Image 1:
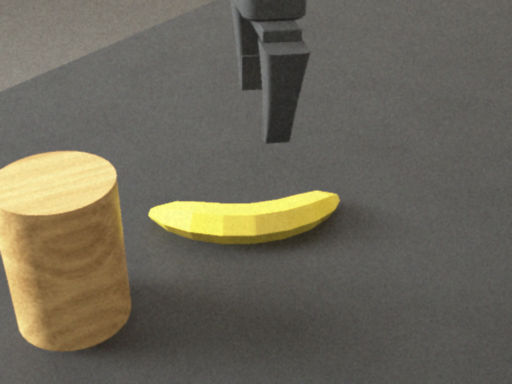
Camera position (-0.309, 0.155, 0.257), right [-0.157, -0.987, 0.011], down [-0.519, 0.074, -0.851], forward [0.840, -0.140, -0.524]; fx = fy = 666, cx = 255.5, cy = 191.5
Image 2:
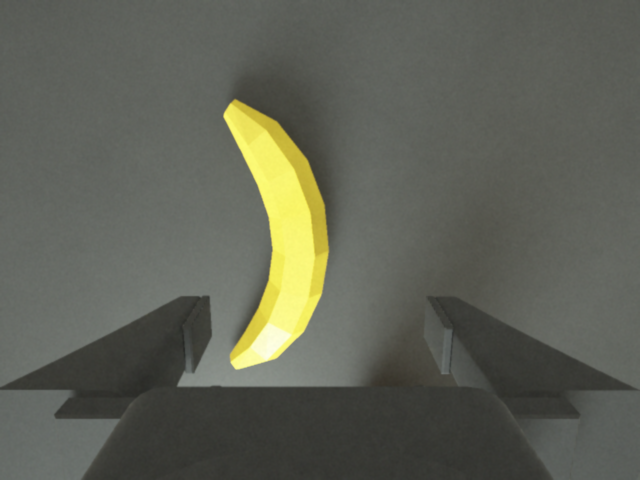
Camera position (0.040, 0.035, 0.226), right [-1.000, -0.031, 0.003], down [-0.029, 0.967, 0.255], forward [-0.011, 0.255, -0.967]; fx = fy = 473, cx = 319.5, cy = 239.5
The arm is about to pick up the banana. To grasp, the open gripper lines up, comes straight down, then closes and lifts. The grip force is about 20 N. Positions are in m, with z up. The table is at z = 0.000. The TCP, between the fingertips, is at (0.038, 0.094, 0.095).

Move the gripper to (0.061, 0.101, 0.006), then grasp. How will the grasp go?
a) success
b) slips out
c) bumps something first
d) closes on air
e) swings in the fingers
a

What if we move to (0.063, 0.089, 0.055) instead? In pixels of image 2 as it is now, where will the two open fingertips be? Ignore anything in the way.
(169, 259) and (338, 259)

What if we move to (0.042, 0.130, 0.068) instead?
(218, 376) and (389, 376)

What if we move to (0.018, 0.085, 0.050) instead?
(289, 250) and (454, 250)

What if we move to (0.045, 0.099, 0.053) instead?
(217, 284) and (382, 284)

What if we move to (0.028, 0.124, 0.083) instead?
(251, 384) and (438, 384)

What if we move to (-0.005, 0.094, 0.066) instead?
(348, 285) and (525, 286)

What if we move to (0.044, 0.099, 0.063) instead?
(216, 294) and (389, 294)
